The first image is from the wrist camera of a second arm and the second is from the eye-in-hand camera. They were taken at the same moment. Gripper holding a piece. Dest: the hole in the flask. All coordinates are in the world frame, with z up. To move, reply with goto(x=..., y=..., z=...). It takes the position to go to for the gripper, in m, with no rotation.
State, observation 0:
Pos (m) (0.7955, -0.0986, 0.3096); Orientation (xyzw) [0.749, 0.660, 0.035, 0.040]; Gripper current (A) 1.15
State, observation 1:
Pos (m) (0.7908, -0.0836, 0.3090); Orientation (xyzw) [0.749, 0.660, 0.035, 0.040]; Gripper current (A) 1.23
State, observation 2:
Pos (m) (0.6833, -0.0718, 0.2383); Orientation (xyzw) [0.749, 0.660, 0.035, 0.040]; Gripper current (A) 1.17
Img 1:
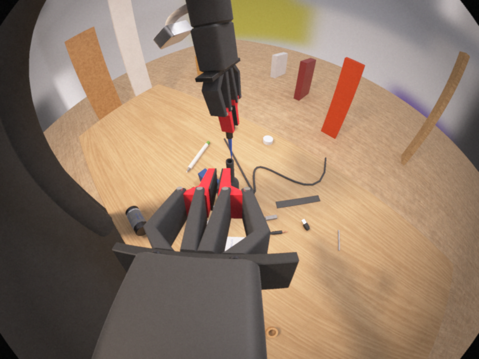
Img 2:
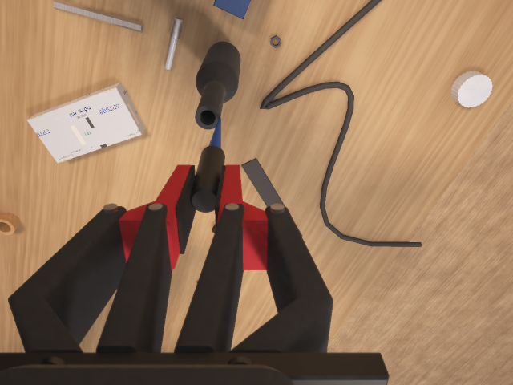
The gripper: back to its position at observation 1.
goto(x=0.7908, y=-0.0836, z=0.3090)
